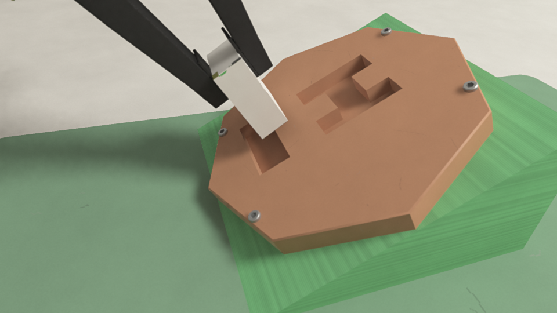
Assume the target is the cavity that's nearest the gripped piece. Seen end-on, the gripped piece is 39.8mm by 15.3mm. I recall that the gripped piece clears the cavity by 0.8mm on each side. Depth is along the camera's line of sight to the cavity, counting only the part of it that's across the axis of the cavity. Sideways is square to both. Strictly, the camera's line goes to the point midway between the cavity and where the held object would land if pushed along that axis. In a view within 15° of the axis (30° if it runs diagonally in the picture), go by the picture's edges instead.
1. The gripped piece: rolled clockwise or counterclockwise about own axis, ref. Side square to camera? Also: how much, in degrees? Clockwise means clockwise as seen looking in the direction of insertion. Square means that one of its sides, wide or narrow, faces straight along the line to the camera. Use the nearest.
clockwise, 4.3 deg
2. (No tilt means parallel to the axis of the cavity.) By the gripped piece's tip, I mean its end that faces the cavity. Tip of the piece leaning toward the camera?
Yes
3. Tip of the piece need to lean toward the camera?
No
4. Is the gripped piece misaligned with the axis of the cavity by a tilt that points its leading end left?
no
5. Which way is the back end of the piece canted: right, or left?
It's canted left.
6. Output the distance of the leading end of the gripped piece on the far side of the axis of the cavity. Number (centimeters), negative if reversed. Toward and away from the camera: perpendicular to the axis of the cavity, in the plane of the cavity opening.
1.29
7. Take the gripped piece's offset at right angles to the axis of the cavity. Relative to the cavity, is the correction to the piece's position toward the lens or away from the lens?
Toward the lens
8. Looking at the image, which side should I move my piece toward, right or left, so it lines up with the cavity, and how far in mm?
Left, 9.7 mm
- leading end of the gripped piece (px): (266, 114)
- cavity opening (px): (262, 141)
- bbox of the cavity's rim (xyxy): [239, 113, 290, 175]
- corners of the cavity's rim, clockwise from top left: (239, 129), (265, 113), (290, 156), (259, 175)
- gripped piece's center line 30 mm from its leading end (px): (232, 70)
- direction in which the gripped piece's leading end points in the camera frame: [0.54, 0.66, 0.52]
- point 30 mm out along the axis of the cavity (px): (233, 99)
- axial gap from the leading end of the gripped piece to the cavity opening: 0.39 cm
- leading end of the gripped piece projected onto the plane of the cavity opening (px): (270, 119)
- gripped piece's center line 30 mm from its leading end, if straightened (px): (239, 70)
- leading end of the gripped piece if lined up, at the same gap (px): (259, 136)
